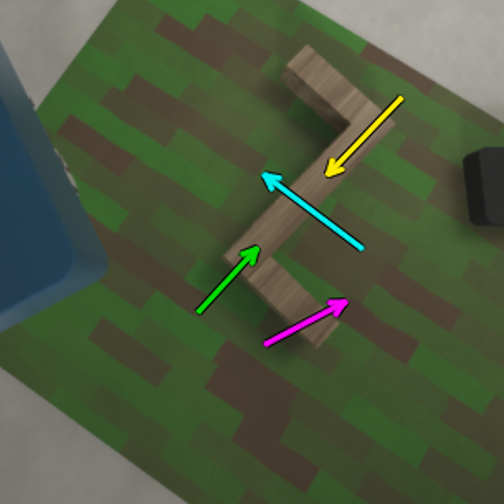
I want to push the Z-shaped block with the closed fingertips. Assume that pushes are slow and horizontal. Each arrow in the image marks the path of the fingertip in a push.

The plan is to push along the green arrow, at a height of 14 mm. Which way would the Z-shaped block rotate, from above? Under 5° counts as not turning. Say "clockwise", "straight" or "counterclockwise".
straight
